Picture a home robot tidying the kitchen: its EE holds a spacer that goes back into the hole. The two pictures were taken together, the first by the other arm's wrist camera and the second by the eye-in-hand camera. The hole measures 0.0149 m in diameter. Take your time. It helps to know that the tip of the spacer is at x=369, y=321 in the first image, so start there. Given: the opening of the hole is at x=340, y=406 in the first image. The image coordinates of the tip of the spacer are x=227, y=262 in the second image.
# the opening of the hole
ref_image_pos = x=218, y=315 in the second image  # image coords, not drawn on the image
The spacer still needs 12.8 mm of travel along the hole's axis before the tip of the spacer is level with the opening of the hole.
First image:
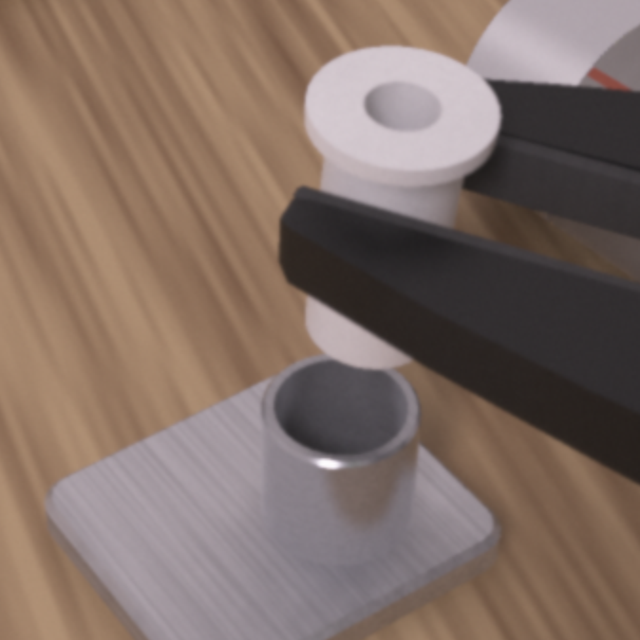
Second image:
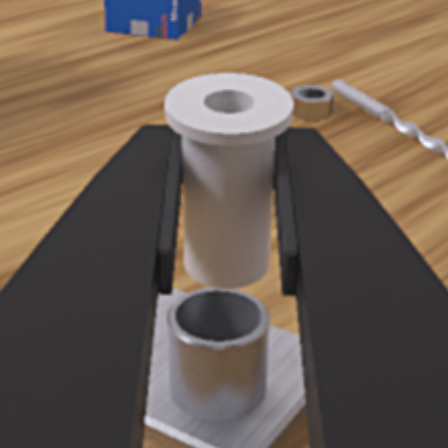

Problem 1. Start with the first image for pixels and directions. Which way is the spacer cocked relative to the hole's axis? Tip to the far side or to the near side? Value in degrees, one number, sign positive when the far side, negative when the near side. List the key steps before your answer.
If it were straight, the spacer would be seen about 47° from end-on
It's seen about 45° from end-on
Its back end leans 47 - 45 = 2° to the near side, so its tip points to the far side
Answer: 2

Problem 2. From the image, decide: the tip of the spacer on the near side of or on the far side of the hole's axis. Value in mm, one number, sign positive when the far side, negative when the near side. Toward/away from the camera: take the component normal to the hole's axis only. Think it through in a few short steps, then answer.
The first image: tip at x=369, y=321, hole at x=340, y=406
The second image: tip at x=227, y=262, hole at x=218, y=315
Let g be the gap along the axis, d the offset away from the first image's camera, and s the offset to the right in the first image
s ≈ 2.8 mm
In the first image it looks 9.2 mm out along the axis: 0.7 g + 0.72 d - 0.01 s = 9.2
In the second image it looks 1.3 mm across the axis (right is positive): 0.94 d + 0.33 s = 1.3
Solving: g = 12.8 mm, d = 0.4 mm
Answer: 0.4

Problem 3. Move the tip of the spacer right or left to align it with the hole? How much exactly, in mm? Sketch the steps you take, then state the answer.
Tip at x=369, y=321, hole at x=340, y=406
Gap along the axis ≈ 12.8 mm
Pushed straight in, it lands at x=365, y=404
Its miss has a component of 25.0 px right
Scale that way ≈ 9.06 px/mm
Offset = 25.0 / 9.06 = 2.8 mm
Answer: left, 2.8 mm
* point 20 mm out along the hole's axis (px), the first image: x=345, y=273
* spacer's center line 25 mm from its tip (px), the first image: x=397, y=143
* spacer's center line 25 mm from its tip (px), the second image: x=228, y=129
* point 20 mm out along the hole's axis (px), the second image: x=219, y=216
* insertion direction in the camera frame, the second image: [-0.03, 0.96, 0.29]
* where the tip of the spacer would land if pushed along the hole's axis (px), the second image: x=226, y=323

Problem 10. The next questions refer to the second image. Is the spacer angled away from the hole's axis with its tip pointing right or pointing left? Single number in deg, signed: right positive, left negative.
0

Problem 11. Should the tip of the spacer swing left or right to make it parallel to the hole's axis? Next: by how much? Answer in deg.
0°
